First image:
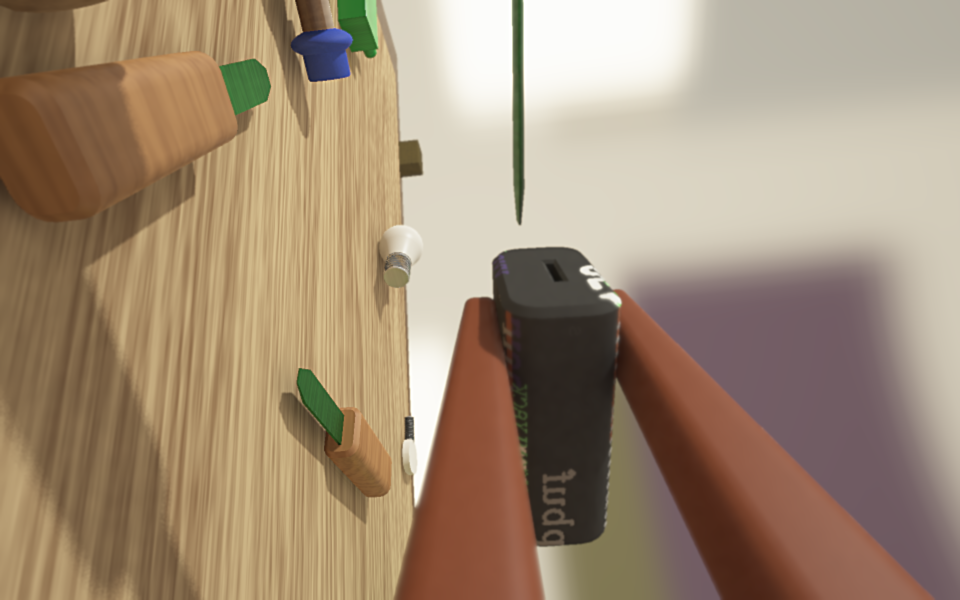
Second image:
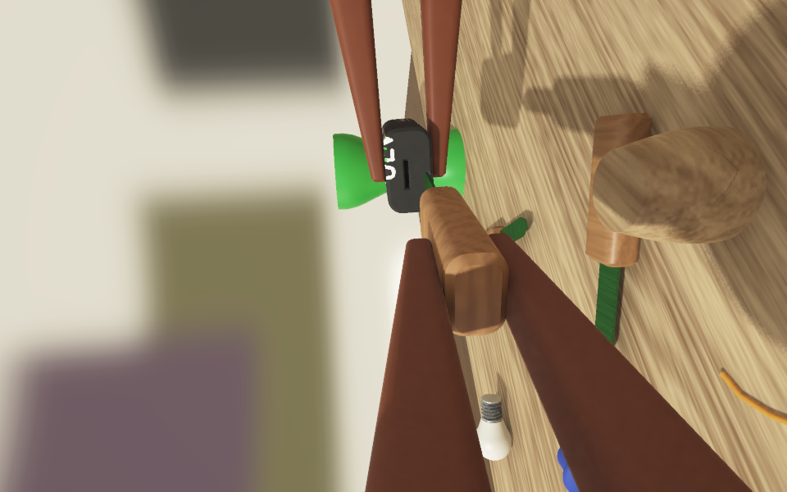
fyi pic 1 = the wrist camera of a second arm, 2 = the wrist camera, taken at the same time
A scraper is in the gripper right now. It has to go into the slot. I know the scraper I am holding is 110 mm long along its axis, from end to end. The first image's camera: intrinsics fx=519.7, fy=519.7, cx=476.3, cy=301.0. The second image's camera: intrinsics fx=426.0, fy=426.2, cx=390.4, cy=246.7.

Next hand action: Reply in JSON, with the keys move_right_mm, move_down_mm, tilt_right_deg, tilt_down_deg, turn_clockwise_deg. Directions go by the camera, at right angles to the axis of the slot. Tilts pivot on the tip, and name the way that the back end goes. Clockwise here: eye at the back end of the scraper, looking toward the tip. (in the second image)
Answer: {"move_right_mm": -7.6, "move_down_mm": -1.3, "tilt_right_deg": 0, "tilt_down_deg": -2, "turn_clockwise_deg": -1}

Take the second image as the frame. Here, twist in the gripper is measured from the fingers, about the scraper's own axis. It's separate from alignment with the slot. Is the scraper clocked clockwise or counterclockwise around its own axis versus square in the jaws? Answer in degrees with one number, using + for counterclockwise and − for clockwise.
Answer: 0

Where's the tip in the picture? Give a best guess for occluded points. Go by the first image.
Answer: [518, 222]

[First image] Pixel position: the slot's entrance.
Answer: [554, 269]

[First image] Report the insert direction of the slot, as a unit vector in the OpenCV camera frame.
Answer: [0.04, 0.93, 0.38]

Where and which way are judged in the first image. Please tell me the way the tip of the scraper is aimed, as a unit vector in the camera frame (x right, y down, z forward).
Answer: [0.03, 0.94, 0.34]

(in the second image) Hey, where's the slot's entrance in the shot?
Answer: [406, 174]

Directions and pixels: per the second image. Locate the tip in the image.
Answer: [425, 181]

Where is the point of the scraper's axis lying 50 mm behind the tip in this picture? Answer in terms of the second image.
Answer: [440, 216]

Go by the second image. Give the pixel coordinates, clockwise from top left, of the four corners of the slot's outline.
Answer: [404, 160], [408, 160], [409, 188], [405, 188]

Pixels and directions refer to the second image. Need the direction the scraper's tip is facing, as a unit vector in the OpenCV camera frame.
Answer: [-0.04, -0.39, 0.92]

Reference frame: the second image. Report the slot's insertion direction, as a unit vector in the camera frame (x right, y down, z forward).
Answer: [-0.04, -0.35, 0.93]

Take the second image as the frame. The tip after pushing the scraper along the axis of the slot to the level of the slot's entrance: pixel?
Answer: [422, 177]

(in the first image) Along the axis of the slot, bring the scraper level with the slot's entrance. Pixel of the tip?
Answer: [519, 269]
